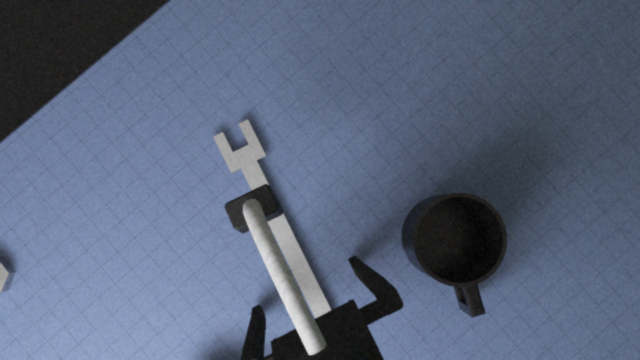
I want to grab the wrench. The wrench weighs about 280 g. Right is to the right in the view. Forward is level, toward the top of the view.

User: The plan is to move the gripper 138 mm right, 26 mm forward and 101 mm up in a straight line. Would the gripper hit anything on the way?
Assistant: Yes.
